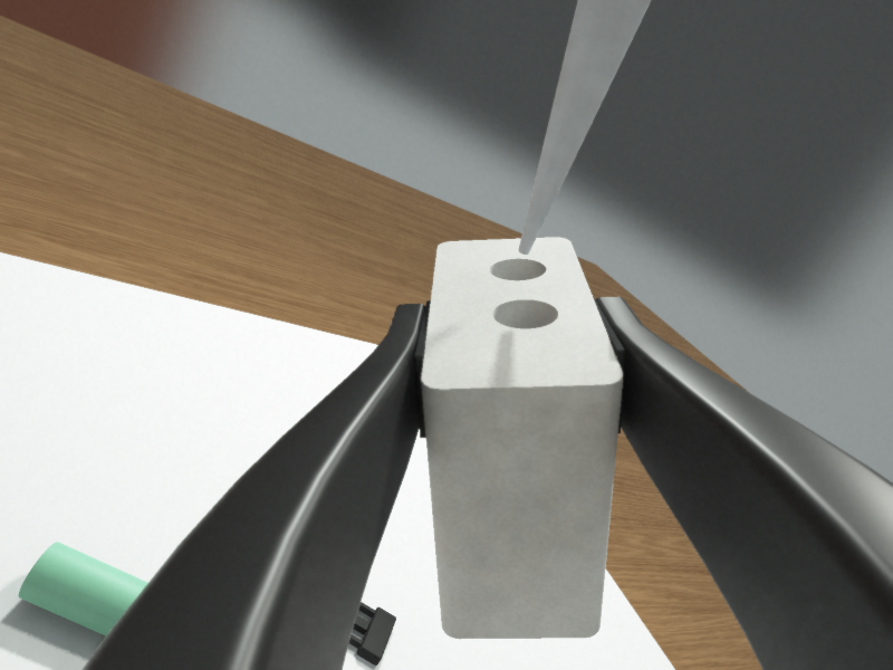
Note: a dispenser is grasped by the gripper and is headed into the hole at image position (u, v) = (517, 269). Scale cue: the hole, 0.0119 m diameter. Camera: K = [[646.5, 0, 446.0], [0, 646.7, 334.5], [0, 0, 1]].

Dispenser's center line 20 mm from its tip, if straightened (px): [524, 145]
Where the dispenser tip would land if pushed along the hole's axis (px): [523, 287]
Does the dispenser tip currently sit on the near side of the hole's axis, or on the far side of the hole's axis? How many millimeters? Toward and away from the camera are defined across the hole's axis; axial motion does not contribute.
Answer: 9.3 mm to the near side
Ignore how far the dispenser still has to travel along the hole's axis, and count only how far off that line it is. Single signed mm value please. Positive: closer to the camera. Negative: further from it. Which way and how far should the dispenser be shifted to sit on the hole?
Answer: -9.3
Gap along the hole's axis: 7.6 mm
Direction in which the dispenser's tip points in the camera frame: [-0.21, 0.71, 0.67]
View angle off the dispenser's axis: 57.1 degrees
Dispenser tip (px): [523, 251]
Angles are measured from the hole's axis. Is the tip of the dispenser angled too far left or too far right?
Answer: Too far left
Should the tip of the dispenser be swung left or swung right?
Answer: It should be swung right.
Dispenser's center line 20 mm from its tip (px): [557, 157]
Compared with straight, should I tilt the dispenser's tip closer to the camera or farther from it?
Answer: Closer to the camera.
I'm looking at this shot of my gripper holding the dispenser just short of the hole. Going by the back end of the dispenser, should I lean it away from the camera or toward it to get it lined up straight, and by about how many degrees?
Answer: Away from the camera, 13.4°
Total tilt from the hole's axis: 20.9 degrees
